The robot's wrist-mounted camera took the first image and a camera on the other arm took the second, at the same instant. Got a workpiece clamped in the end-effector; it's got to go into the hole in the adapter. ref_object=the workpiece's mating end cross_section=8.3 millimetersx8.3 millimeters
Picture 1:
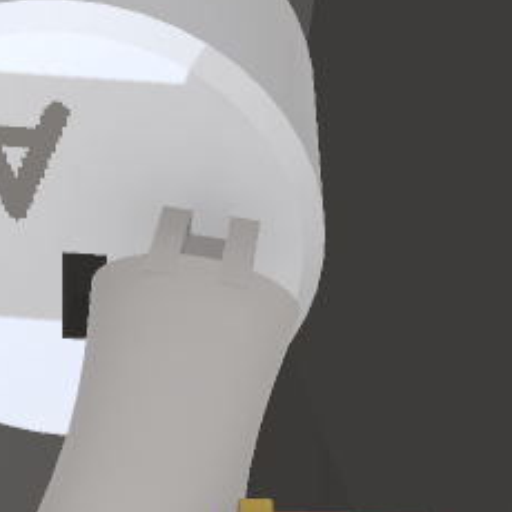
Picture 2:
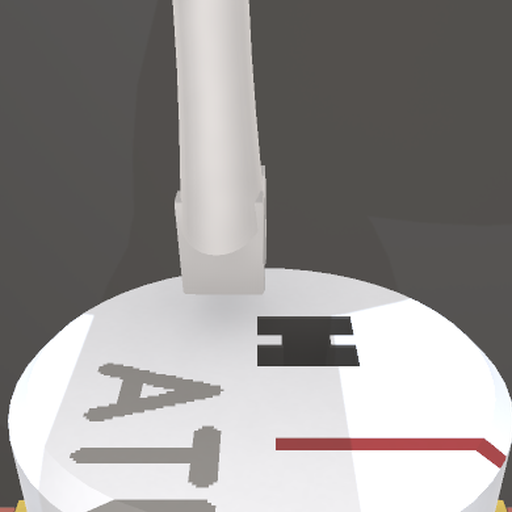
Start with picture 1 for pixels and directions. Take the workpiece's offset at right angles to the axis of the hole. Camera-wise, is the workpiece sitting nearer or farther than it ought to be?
nearer

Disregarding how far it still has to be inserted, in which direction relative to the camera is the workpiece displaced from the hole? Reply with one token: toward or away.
toward

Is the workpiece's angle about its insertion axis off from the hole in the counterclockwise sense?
No.

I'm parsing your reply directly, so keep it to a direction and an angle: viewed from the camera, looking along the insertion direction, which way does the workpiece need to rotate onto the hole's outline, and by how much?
counterclockwise 2°

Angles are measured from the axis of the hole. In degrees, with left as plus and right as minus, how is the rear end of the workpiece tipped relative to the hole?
+6°

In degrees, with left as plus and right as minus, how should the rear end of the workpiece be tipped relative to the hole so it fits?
-6°

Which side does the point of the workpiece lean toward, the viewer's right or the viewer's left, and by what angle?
The viewer's right, 6°

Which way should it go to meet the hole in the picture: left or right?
Left

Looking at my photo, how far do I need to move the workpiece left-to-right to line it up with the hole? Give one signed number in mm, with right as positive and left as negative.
-8 mm

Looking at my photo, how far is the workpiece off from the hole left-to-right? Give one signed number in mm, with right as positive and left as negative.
+8 mm
